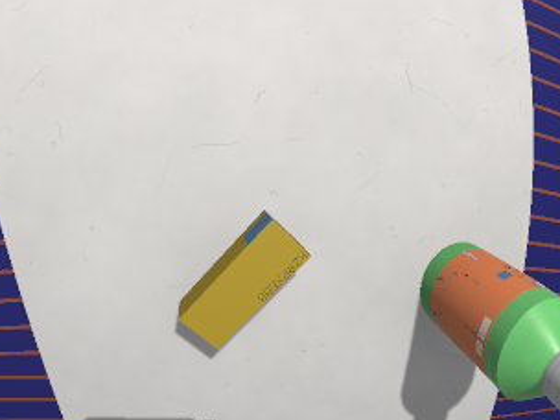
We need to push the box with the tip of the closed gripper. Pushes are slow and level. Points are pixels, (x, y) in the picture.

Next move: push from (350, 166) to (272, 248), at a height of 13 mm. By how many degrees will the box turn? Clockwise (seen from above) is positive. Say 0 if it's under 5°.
0
